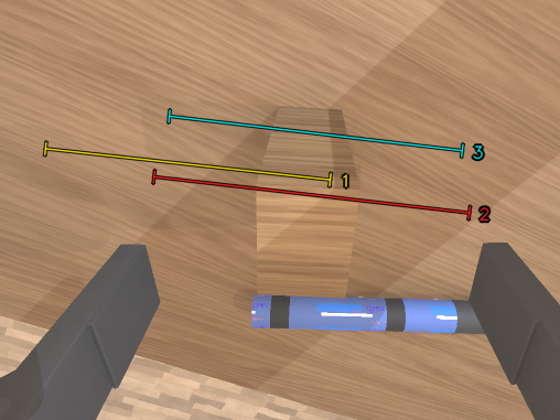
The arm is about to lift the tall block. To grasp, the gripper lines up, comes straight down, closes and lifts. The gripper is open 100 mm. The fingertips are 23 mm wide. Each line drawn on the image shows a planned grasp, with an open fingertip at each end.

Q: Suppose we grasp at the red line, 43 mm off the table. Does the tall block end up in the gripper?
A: Yes
